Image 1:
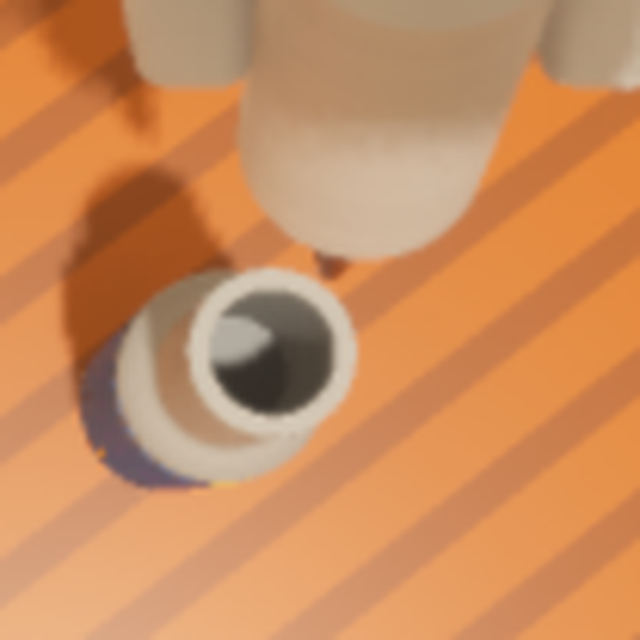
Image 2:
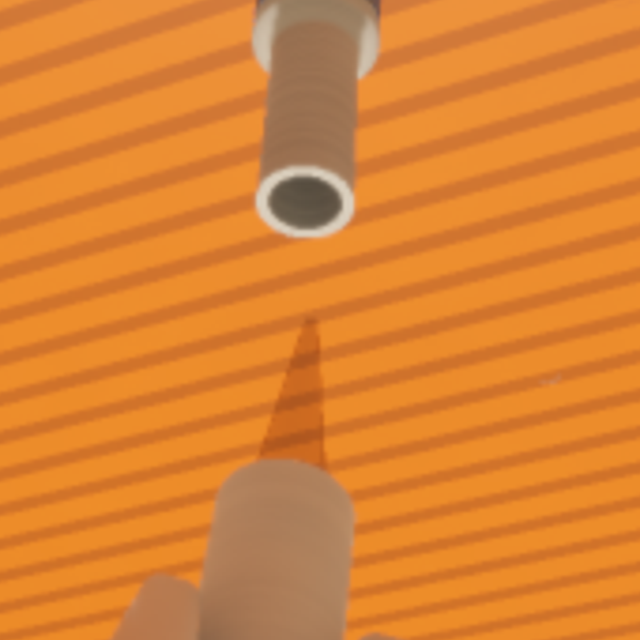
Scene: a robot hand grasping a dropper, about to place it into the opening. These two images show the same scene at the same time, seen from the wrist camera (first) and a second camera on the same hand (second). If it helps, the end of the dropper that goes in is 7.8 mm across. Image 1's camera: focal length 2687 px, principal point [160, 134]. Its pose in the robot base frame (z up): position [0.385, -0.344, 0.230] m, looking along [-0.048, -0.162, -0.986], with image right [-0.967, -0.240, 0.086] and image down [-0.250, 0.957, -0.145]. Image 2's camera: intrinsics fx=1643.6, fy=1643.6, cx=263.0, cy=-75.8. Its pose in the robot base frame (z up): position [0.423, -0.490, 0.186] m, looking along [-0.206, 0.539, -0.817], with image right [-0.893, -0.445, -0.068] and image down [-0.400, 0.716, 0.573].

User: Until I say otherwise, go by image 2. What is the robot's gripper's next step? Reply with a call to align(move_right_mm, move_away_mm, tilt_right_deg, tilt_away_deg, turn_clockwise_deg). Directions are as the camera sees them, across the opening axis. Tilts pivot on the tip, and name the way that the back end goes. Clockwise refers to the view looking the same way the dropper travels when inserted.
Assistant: align(-1.5, 3.6, 3, 10, 0)
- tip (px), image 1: [330, 269]
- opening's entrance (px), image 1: [272, 352]
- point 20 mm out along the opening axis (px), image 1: [313, 332]
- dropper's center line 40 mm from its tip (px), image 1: [380, 64]
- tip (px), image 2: [311, 323]
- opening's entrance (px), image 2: [305, 202]
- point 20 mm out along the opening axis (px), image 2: [296, 331]
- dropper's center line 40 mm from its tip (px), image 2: [269, 619]
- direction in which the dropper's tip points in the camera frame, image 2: [0.12, -0.42, 0.90]
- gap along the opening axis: 21.8 mm
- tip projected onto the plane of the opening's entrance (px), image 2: [319, 182]
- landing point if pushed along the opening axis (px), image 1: [284, 298]
